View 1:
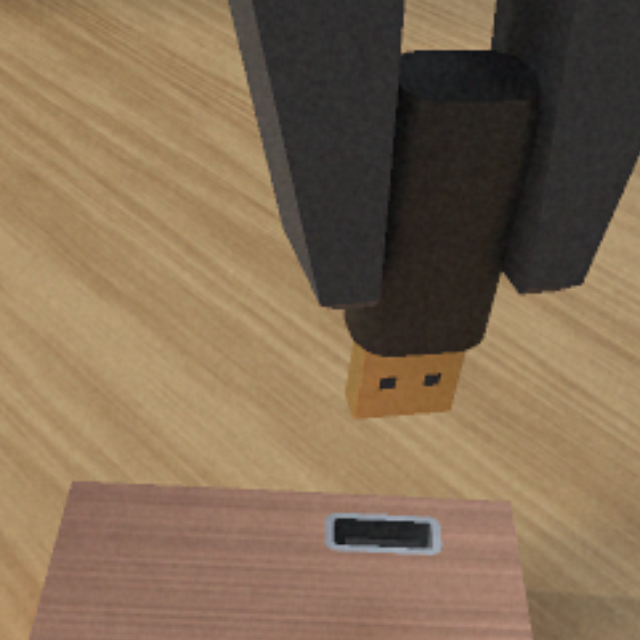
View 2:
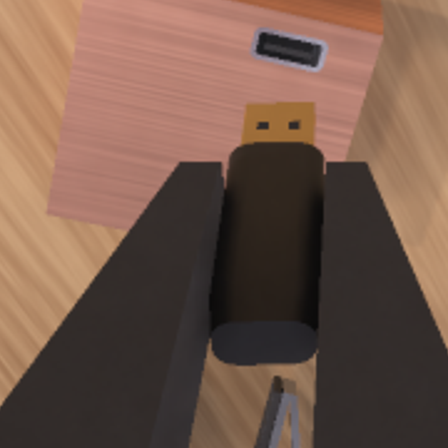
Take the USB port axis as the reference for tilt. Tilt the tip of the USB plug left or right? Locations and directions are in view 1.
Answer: Right

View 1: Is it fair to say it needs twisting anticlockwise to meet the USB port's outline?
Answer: No

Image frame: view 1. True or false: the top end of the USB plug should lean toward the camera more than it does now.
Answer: False

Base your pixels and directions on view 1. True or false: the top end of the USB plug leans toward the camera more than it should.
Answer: True

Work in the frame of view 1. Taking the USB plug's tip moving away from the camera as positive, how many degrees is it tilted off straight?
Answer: 7.9°
